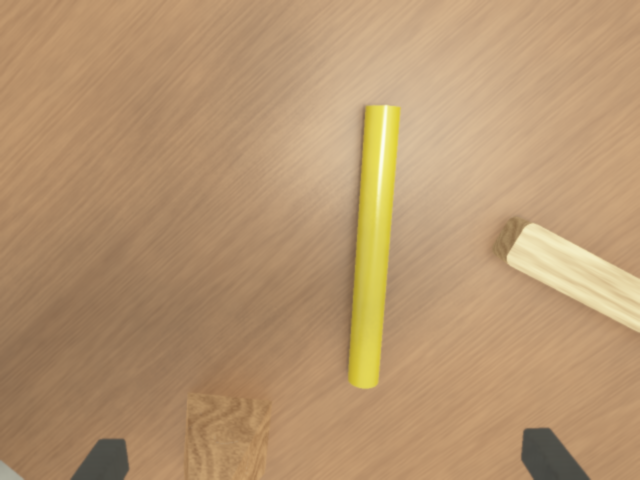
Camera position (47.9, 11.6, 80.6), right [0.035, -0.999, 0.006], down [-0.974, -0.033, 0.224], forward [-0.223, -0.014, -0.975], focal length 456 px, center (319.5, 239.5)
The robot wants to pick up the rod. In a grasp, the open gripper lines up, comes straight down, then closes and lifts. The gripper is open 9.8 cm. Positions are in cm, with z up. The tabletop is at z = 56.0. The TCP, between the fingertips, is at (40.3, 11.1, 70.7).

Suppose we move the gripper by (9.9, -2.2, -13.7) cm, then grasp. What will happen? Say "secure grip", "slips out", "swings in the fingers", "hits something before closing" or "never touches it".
never touches it

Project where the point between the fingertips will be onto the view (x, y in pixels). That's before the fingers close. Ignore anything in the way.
(371, 90)
